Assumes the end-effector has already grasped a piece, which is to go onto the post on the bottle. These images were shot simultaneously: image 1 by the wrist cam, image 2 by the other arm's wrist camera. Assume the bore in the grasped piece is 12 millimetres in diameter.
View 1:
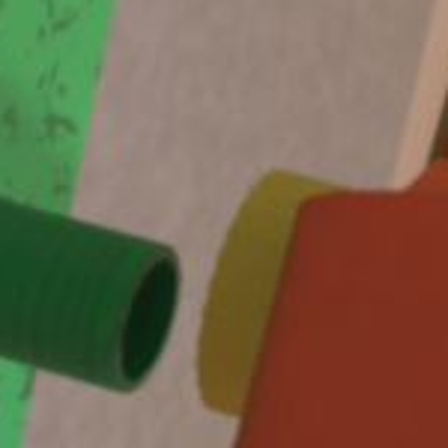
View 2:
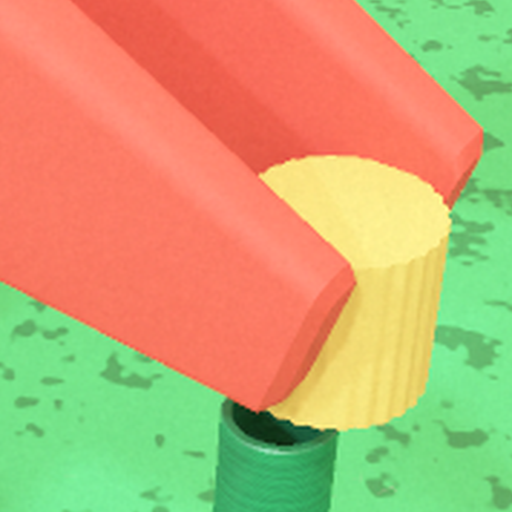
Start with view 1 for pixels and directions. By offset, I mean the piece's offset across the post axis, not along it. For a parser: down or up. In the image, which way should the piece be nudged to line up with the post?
down
